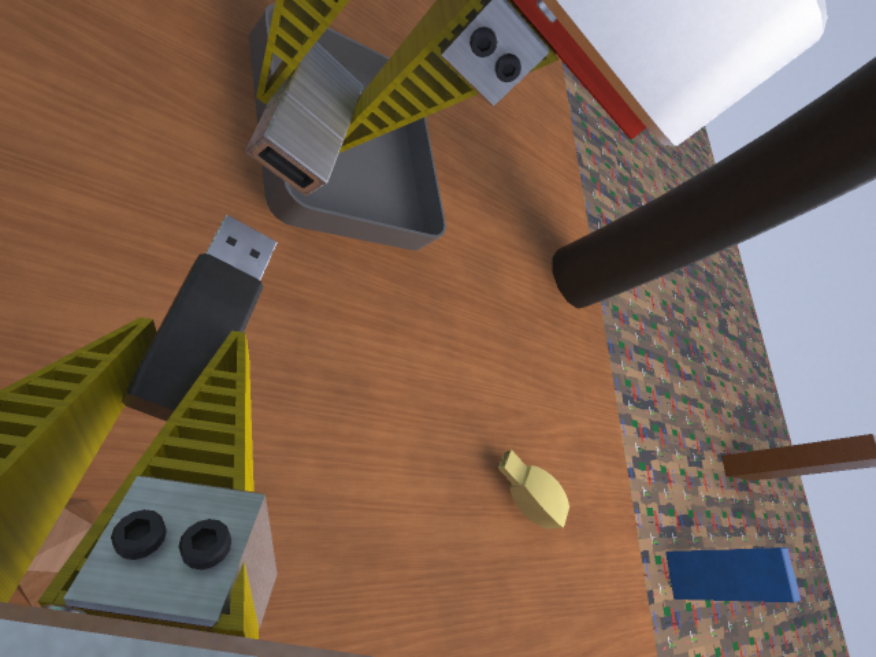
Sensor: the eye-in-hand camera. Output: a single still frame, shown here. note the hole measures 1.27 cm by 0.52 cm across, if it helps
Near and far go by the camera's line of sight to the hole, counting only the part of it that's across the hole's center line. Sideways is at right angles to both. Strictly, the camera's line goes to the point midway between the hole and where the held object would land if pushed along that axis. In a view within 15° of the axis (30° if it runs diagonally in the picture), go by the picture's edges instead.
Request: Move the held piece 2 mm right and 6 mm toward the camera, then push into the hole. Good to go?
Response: No. Tilt the held piece's back end 4.3° away from the camera, pivoting on its tip. Turn it 11.4° clockwise, as seen from its back end. Then make that move, and push it straight in.

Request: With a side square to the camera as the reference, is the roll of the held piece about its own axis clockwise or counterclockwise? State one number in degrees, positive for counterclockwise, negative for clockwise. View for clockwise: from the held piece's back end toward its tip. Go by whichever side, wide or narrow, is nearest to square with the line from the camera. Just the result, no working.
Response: -5.2

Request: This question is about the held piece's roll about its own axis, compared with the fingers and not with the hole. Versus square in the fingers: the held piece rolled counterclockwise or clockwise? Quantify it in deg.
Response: Clockwise, 31.8°
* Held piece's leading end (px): (249,232)
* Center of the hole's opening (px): (286,168)
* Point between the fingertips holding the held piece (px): (195,338)
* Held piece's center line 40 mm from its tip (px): (171,394)
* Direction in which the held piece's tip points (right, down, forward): [0.19, -0.84, 0.52]
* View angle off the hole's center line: 53.4°

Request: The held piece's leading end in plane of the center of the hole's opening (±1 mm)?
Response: No
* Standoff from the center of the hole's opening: 15 mm
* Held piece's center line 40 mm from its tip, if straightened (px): (176,400)
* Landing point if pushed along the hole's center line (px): (272,179)
